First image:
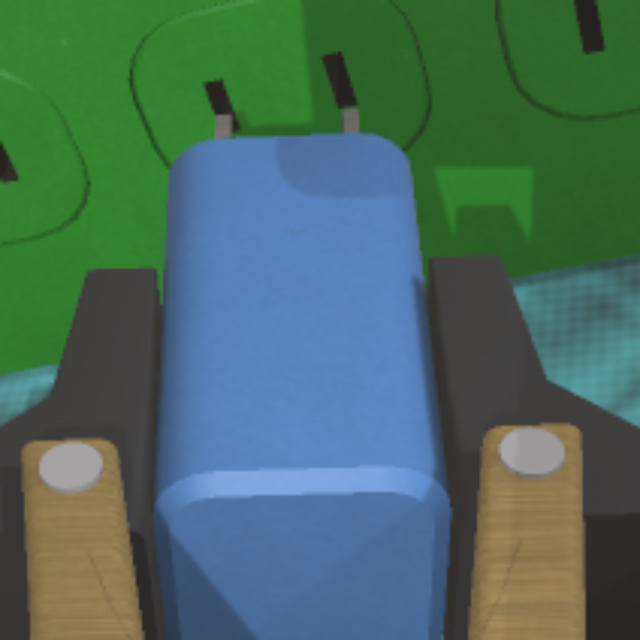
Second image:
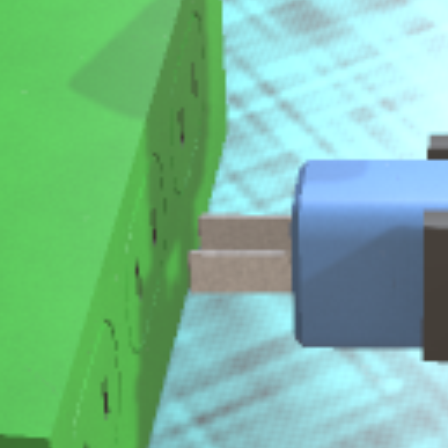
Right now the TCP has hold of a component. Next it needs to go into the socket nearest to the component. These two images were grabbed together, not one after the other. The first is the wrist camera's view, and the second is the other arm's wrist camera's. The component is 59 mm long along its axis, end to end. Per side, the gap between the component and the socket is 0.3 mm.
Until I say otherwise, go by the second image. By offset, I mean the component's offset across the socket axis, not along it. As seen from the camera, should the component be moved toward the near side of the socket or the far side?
near
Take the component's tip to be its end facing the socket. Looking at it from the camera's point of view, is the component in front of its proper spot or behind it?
behind
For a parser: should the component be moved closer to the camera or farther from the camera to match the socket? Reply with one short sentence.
It should be moved closer to the camera.
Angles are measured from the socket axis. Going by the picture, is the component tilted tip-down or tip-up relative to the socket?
tip-down
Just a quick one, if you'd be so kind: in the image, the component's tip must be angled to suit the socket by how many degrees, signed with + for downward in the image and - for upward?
-3°
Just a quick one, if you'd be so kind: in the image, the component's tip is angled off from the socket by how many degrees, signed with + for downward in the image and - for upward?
+3°
